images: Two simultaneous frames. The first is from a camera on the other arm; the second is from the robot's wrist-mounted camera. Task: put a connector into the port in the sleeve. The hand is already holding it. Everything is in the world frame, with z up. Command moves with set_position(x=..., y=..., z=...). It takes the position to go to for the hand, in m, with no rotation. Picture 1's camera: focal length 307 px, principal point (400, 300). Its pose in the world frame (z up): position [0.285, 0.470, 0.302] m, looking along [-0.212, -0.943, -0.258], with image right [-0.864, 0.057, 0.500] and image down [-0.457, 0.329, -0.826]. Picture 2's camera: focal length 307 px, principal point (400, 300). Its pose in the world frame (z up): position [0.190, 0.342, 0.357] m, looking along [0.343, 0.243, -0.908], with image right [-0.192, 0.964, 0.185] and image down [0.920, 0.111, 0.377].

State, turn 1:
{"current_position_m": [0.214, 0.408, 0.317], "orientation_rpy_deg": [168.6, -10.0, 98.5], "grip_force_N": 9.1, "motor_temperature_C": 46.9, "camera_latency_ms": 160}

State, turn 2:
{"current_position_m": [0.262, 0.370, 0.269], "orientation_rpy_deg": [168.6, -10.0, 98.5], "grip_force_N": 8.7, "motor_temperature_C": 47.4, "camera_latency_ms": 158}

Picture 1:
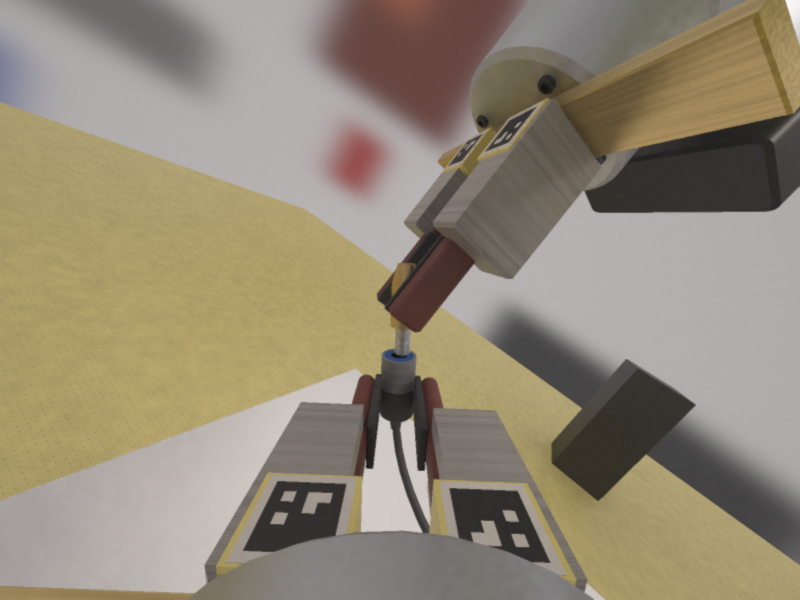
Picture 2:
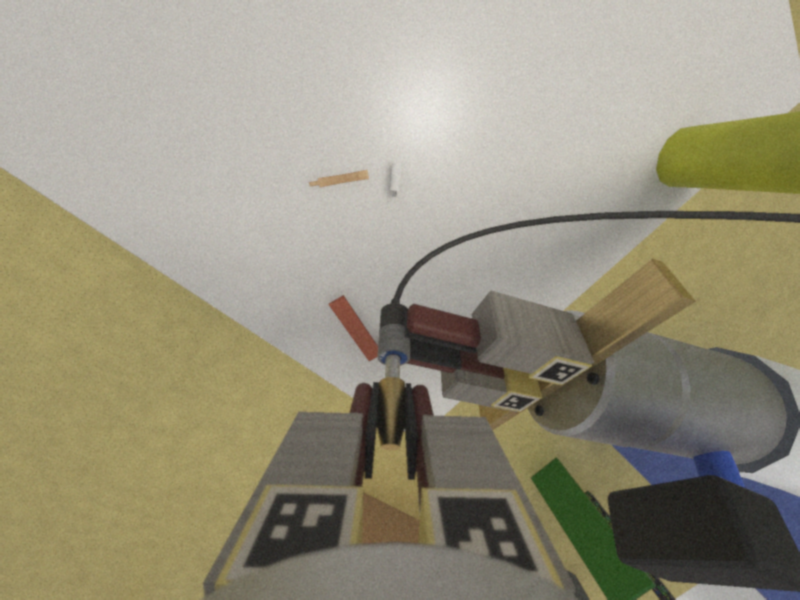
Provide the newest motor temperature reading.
47.4 C
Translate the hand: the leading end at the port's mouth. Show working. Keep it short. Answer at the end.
Now at [0.262, 0.370, 0.269]
Move by [0.001, 0.001, -0.001]
x: 0.262 + 0.001 = 0.263
y: 0.370 + 0.001 = 0.371
z: 0.269 - 0.001 = 0.268
Answer: set_position(x=0.263, y=0.371, z=0.268)
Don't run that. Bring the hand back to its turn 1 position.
set_position(x=0.214, y=0.408, z=0.317)
